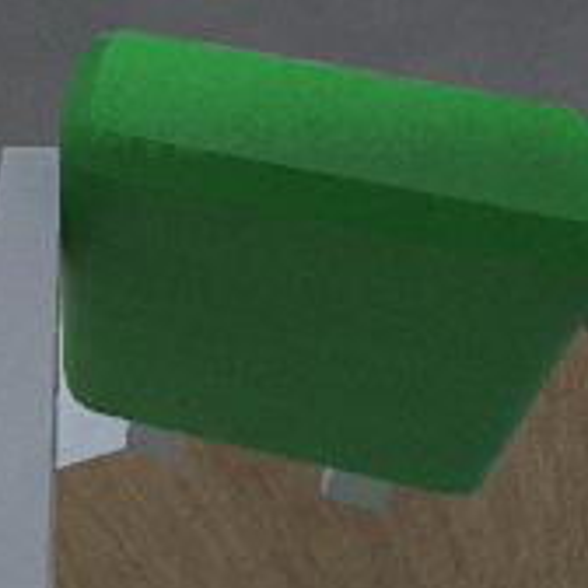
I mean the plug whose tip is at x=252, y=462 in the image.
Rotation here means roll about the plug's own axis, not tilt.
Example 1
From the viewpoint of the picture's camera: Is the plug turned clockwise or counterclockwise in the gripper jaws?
Clockwise
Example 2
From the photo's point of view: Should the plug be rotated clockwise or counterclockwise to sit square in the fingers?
Counterclockwise
